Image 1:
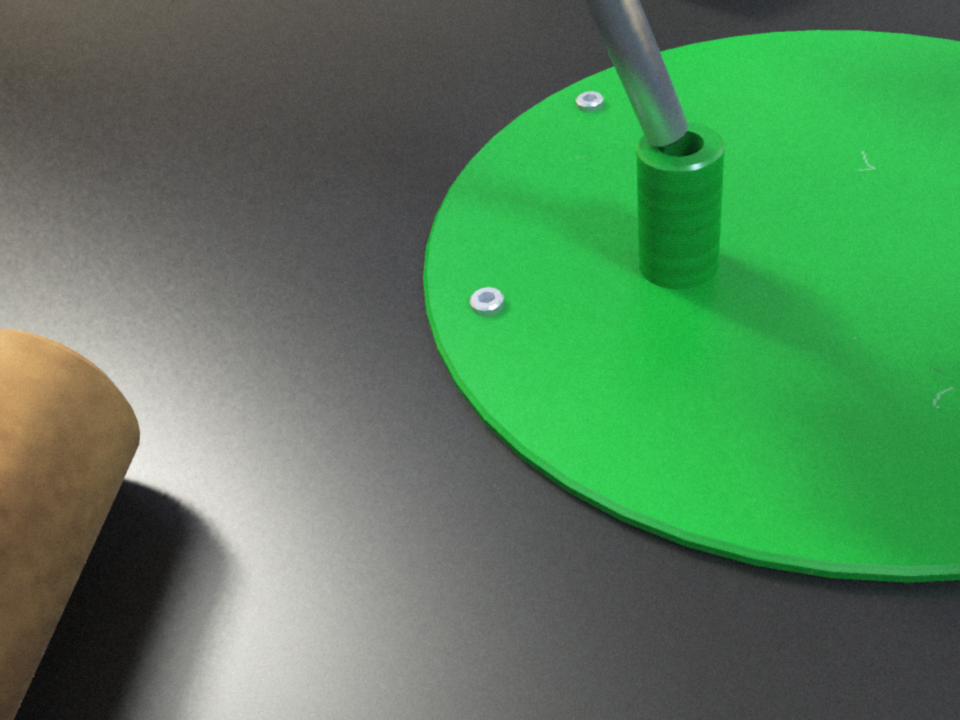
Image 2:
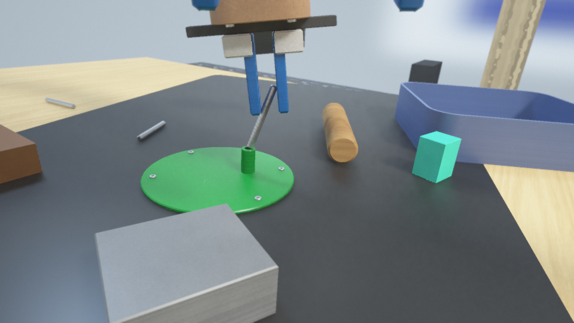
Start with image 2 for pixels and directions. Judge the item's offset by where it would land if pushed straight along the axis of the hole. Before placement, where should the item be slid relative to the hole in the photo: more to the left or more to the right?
It should be slid more to the left.
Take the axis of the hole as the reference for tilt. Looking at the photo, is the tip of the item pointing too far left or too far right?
It's pointing too far left.
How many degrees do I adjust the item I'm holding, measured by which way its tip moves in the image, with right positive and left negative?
19°
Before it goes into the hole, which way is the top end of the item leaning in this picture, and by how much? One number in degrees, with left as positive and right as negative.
-19°
